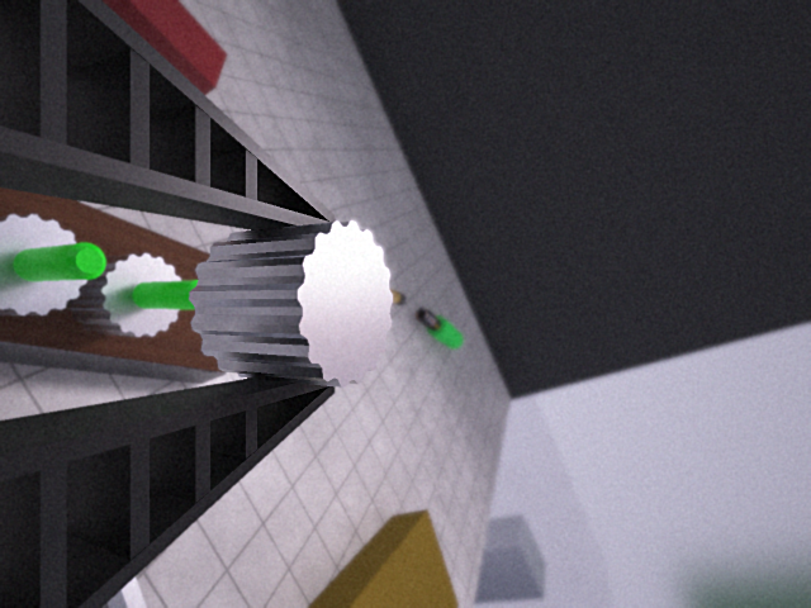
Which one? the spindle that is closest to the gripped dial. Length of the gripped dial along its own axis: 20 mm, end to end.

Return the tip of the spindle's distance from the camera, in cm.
12.0 cm

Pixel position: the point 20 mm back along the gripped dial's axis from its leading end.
(351, 304)

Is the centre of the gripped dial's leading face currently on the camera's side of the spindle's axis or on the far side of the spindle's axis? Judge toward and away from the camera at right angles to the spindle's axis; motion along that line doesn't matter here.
far side

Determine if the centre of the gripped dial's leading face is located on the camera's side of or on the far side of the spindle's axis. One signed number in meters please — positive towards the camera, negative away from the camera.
-0.0015

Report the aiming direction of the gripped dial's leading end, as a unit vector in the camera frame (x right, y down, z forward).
[-0.89, 0.00, 0.46]

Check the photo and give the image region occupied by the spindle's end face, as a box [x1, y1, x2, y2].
[75, 248, 102, 273]

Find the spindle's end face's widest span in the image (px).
27 px

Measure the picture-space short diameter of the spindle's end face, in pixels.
24 px

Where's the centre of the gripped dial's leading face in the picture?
(252, 304)

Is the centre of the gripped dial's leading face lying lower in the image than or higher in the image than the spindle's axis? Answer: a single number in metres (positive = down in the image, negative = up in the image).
+0.0091

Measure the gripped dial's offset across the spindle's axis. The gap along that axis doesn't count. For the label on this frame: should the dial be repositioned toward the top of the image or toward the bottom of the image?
Top

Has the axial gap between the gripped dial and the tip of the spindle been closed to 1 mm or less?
no

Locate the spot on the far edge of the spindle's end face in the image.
(102, 260)

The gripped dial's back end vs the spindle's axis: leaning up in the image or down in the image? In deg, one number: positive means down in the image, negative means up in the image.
0

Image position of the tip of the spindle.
(89, 260)

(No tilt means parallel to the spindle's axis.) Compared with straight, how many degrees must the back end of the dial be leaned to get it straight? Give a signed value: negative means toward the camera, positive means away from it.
-2°

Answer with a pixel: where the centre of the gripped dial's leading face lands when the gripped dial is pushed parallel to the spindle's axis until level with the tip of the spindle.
(100, 303)
